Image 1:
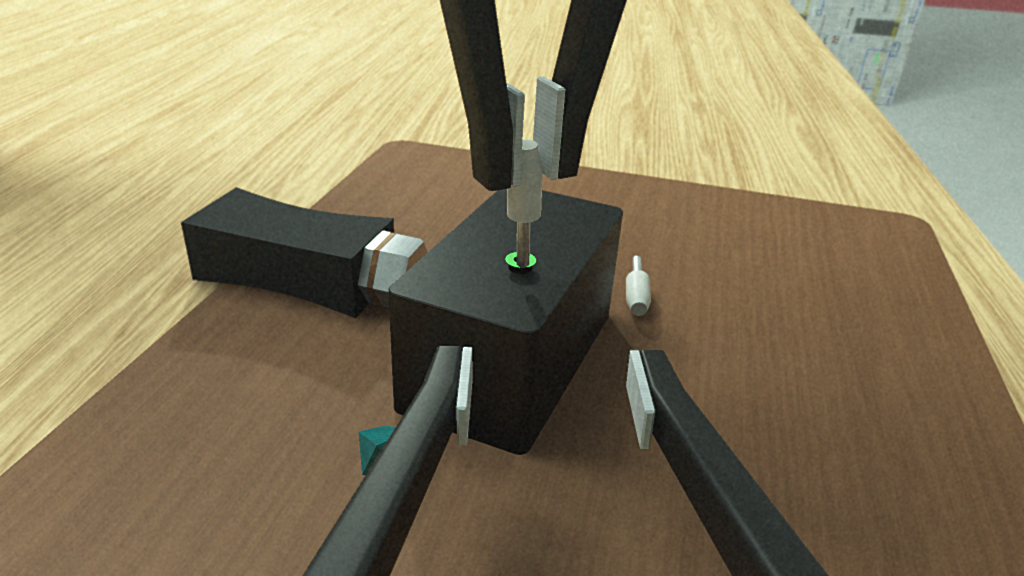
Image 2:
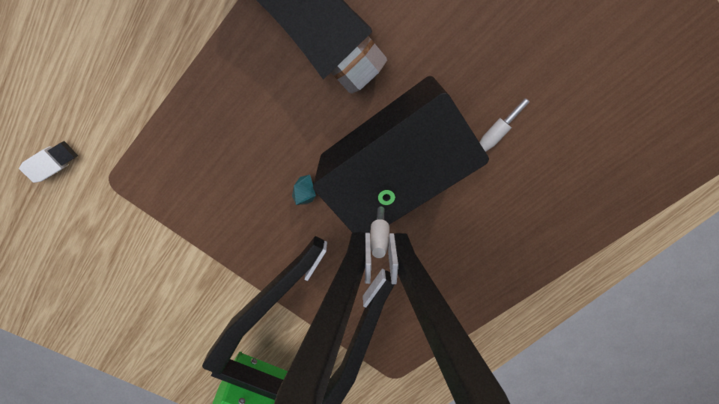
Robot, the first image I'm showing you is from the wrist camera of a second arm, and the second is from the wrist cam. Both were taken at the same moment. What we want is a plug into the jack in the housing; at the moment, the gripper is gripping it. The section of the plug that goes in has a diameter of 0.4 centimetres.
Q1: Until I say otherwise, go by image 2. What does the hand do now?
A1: Tilt the plug's rear end 4° to the right and 2° toward the viewer, pivoting on its tip. Shift the plug 4 mm to the right and 6 mm toward the viewer. Then guide it straight in.

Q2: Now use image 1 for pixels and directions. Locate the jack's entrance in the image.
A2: (520, 259)

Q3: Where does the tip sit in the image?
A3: (522, 265)

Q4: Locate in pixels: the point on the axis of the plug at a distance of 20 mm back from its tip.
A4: (524, 207)

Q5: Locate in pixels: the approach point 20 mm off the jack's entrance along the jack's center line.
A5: (524, 201)

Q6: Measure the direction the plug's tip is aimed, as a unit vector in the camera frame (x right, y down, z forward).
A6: [-0.01, 0.80, 0.60]

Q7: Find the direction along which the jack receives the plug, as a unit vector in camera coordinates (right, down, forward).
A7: [-0.05, 0.85, 0.53]

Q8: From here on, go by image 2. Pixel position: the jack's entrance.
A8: (386, 197)

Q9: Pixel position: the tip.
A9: (381, 209)

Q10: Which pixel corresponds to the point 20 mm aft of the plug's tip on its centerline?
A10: (379, 229)

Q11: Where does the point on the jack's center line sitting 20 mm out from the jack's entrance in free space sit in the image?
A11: (388, 215)

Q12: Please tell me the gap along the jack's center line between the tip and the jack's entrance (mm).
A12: 2

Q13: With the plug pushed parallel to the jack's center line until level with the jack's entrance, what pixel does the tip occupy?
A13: (380, 207)

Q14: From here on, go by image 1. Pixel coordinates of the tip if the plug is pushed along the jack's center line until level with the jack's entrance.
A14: (522, 271)

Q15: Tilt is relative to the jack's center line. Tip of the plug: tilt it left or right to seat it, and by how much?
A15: Left by 2°

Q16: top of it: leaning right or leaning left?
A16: left
